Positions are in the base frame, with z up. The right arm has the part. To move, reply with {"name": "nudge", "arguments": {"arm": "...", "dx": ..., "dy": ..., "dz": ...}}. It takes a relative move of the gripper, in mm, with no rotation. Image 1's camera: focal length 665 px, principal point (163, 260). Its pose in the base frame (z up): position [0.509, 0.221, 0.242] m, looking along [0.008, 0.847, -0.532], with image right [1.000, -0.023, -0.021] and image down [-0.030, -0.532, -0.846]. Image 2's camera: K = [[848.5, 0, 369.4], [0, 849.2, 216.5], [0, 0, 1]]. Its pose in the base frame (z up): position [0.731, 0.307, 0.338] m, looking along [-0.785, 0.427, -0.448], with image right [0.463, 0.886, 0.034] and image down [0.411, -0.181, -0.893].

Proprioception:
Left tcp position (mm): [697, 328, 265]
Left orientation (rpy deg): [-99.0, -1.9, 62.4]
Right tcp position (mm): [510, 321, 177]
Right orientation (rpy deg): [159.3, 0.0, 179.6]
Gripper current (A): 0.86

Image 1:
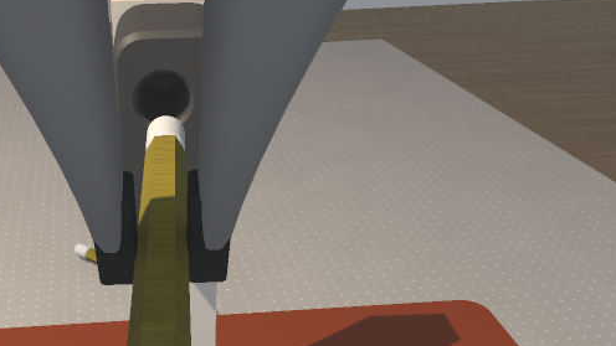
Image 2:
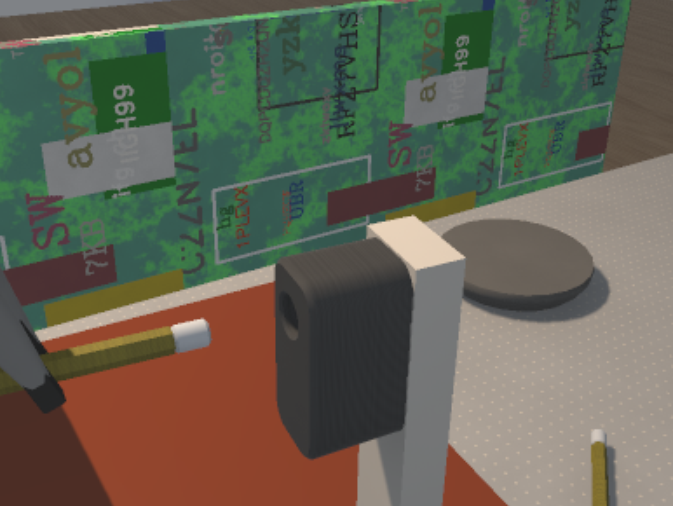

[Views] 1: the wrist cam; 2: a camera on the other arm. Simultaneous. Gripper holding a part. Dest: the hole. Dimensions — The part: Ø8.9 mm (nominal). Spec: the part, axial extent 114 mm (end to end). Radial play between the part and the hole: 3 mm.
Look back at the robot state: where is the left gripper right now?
[697, 328, 265]
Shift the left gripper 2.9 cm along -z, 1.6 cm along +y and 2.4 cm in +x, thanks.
{"name": "nudge", "arguments": {"arm": "left", "dx": 24, "dy": 16, "dz": -29}}
